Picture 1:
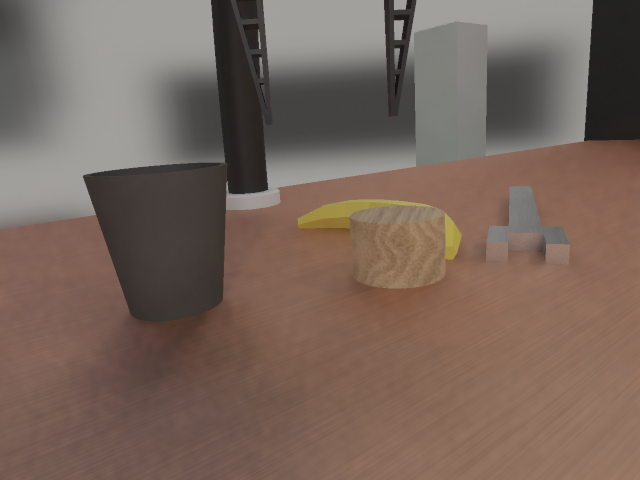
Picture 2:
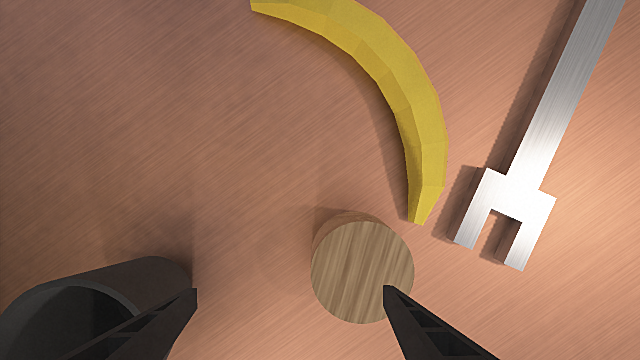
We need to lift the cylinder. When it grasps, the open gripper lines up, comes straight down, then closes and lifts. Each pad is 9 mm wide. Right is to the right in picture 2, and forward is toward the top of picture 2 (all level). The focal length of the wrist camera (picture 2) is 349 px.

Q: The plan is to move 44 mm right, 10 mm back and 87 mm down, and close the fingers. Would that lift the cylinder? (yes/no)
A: yes
